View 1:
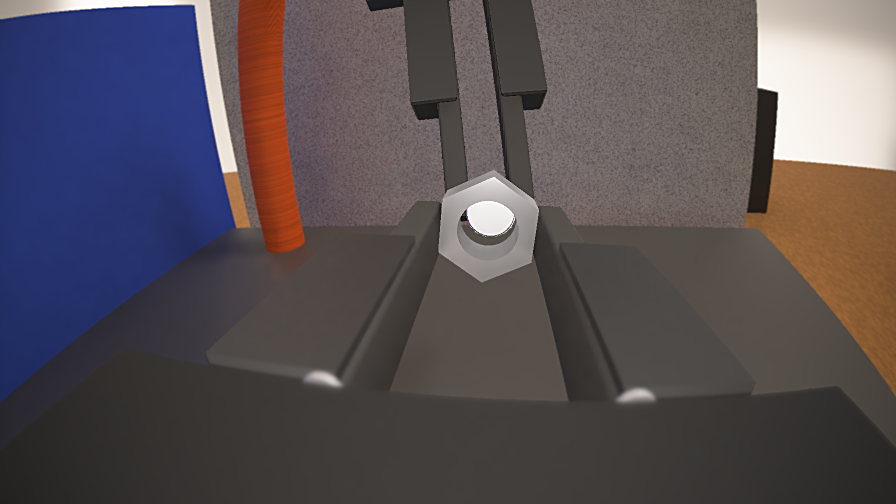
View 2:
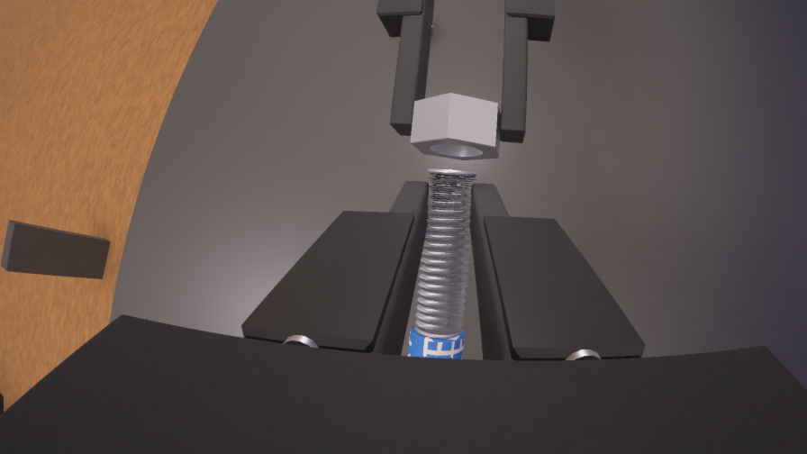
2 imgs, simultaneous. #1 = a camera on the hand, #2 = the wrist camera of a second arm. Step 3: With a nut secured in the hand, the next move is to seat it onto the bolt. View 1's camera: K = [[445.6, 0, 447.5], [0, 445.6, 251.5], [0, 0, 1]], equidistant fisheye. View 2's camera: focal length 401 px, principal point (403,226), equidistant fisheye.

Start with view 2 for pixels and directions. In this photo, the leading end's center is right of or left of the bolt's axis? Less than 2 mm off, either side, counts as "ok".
ok
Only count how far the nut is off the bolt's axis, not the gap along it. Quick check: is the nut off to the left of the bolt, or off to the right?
It's off to the right.
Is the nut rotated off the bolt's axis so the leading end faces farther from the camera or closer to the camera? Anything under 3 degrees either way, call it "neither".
closer
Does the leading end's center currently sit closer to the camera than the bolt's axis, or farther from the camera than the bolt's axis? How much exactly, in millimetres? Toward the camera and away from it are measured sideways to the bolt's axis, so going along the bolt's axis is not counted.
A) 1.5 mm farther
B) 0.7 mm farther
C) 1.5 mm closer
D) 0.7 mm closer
A
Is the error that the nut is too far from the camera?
Yes
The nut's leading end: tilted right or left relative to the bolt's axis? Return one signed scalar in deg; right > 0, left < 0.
-1
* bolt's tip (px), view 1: (490,212)
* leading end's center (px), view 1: (488,219)
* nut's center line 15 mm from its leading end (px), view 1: (487,229)
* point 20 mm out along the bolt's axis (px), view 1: (490,218)
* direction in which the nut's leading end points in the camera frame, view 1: [0.10, -0.31, 0.94]
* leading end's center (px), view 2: (456,150)
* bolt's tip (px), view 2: (452,171)
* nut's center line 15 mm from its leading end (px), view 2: (459,114)
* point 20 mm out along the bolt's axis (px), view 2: (455,119)
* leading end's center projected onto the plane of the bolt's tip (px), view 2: (454,171)
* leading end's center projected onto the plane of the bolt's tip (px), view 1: (488,216)
